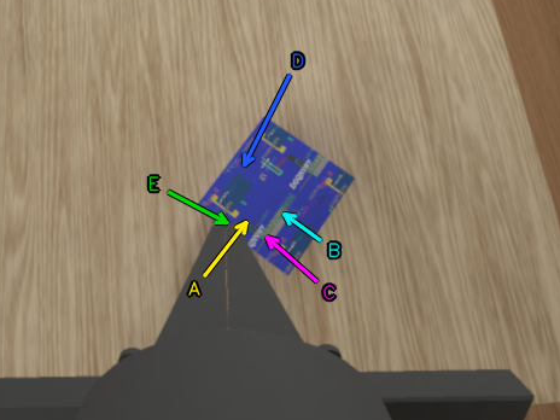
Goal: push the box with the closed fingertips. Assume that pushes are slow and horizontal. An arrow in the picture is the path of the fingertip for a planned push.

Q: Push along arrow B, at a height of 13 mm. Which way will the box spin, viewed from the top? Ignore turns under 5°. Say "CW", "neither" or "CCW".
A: neither
